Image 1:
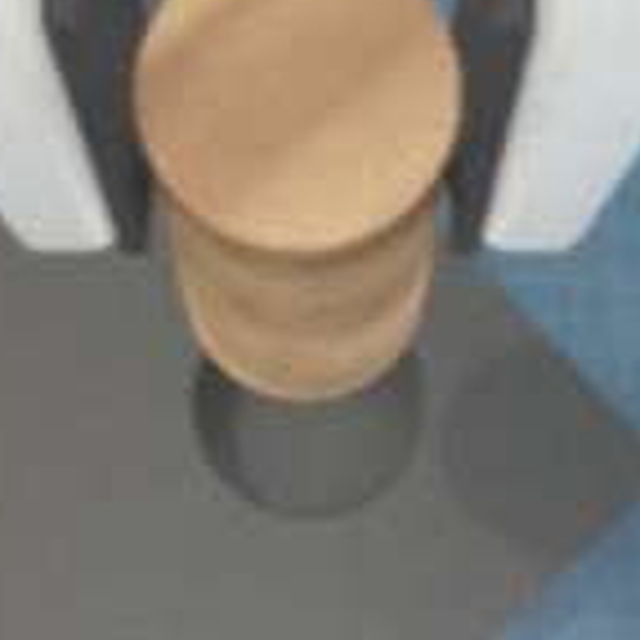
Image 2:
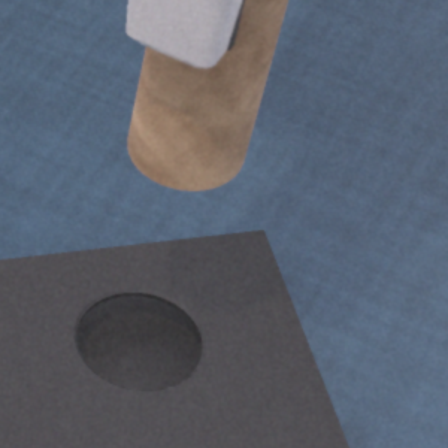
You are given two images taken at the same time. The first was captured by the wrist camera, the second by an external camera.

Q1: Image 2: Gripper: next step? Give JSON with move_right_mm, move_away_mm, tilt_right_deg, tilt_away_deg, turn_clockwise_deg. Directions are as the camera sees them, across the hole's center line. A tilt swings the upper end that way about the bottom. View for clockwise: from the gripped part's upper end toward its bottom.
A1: {"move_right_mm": -0.3, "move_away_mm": -0.1, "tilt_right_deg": 0, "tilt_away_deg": 0, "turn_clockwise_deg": 0}
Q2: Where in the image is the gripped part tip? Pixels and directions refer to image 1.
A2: (304, 282)
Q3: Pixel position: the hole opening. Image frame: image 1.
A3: (308, 401)
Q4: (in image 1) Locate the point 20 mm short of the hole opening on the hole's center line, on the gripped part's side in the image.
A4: (306, 359)
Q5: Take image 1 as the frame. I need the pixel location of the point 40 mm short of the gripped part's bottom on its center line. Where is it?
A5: (298, 117)
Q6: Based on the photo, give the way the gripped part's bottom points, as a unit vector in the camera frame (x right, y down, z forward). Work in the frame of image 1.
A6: [0.00, 0.16, 0.99]
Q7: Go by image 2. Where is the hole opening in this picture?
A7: (139, 338)
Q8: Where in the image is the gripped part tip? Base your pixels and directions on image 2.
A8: (185, 147)
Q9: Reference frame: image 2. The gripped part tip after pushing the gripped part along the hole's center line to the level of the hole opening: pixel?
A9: (141, 338)
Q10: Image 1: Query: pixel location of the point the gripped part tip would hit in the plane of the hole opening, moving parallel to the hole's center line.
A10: (309, 404)
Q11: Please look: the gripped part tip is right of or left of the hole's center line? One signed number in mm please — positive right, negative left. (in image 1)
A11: 0
